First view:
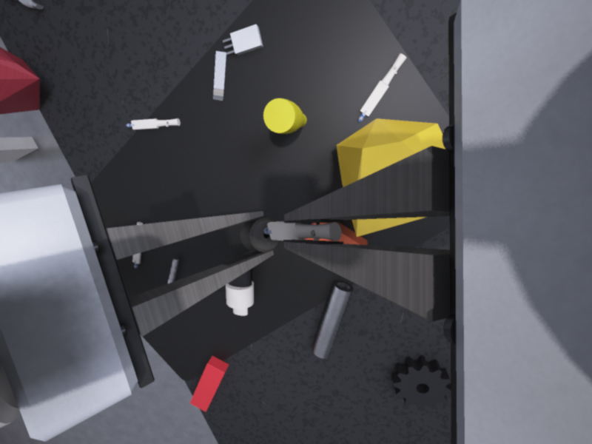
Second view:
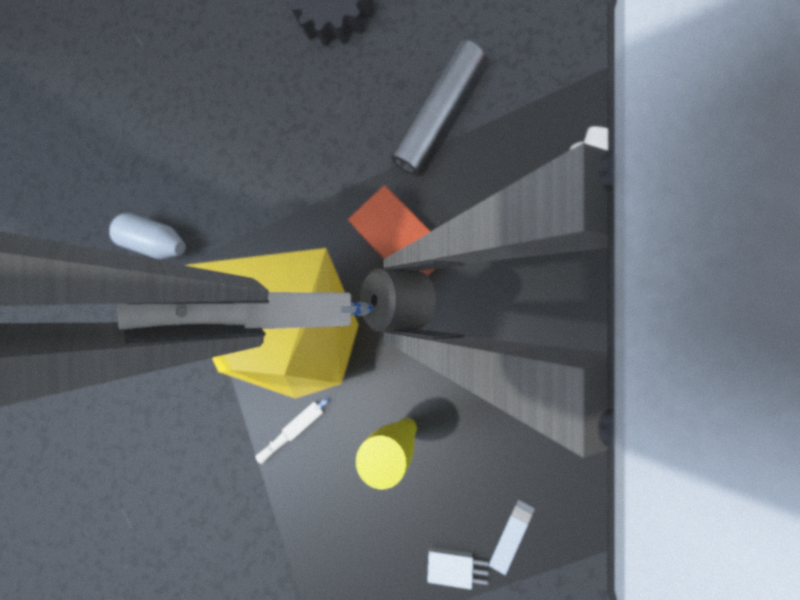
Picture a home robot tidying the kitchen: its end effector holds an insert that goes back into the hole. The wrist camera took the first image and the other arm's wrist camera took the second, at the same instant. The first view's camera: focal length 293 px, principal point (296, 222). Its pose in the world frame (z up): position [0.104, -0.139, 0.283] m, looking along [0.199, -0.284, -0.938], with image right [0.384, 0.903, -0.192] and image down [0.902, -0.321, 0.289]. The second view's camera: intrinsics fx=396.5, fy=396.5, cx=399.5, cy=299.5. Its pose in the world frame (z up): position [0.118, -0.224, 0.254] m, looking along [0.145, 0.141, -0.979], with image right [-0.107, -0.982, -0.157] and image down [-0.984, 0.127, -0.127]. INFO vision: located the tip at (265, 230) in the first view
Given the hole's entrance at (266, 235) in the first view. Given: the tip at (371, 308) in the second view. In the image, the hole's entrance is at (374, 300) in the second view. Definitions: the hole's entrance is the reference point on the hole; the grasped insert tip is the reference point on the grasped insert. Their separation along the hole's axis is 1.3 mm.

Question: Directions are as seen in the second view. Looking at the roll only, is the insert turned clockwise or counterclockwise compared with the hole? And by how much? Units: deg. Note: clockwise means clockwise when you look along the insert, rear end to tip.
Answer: Hard to tell from this view: probably between 28° clockwise and 7° counterclockwise. A closer look or another angle would help.
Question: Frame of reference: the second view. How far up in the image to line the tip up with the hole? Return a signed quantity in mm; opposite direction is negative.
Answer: +2.5
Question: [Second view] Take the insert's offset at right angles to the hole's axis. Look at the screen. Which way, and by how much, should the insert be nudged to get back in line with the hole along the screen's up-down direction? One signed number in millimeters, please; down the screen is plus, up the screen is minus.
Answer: -2.5 mm
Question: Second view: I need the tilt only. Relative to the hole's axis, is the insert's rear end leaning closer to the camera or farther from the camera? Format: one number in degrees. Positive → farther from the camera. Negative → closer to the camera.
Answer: 0
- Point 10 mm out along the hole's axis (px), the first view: (274, 235)
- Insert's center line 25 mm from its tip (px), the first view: (287, 231)
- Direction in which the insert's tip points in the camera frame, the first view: [-0.50, 0.02, 0.87]
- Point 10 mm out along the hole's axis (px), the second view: (344, 300)
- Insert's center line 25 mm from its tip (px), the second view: (288, 310)
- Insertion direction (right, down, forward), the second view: [0.80, 0.00, 0.59]
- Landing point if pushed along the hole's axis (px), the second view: (375, 308)
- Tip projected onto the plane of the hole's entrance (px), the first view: (264, 230)
